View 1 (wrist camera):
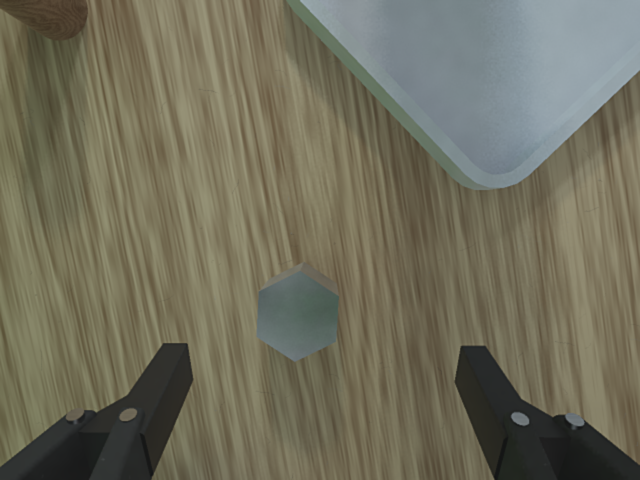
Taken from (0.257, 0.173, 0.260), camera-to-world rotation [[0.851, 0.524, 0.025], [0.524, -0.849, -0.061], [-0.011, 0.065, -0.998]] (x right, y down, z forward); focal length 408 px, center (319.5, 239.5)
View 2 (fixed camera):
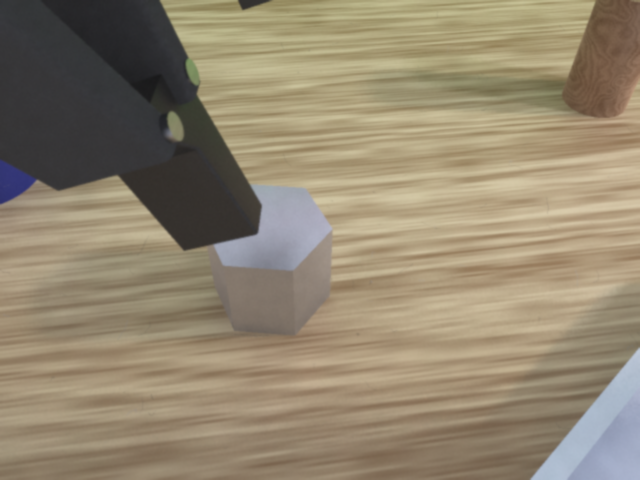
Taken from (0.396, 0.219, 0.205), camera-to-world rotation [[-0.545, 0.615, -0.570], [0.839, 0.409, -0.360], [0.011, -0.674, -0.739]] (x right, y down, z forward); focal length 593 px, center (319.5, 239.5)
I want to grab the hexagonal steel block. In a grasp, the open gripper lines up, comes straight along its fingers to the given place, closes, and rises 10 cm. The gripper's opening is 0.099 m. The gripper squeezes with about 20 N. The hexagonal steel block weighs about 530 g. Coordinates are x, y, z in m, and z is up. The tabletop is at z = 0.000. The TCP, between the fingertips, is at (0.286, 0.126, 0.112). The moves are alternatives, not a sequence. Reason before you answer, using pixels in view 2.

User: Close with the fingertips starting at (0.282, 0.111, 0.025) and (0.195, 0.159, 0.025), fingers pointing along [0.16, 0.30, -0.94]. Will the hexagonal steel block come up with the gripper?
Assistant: Open fingertips: (245, 258) and (446, 181)
Their height above the table: 0.025 m
Way in: a finger hits the hexagonal steel block at (224, 205).
Answer: No.

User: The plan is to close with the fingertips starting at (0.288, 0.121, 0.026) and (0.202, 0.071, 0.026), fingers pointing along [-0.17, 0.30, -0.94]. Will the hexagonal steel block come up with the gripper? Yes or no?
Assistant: Open fingertips: (254, 276) and (278, 121)
Their height above the table: 0.026 m
Way in: a finger hits the hexagonal steel block at (214, 248).
Answer: No

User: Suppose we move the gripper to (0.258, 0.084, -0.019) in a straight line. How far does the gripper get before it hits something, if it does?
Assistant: Path of the gripper's tip: (249, 86) to (238, 262)
Height above the table: 0.112 m to -0.019 m
After 0.118 m, a finger hits the table at (204, 340).
Answer: About 0.118 m

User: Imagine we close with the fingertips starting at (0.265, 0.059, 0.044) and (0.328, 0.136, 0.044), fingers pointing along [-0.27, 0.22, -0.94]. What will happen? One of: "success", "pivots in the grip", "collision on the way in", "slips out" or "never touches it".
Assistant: Open fingertips: (166, 151) and (211, 343)
Their height above the table: 0.044 m
Way in: clear.
Between the pads: nothing. They close 0.005 m short of it.
Answer: never touches it

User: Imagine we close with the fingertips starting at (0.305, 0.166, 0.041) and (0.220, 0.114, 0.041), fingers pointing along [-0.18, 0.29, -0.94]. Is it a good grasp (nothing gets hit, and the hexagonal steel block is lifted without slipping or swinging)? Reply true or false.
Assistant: Open fingertips: (330, 341) and (334, 148)
Their height above the table: 0.041 m
Way in: clear.
The fingers overlap it by 0.004 m from their tips.
They meet a corner or a slope.
That's too steep for friction to hold.
Answer: false
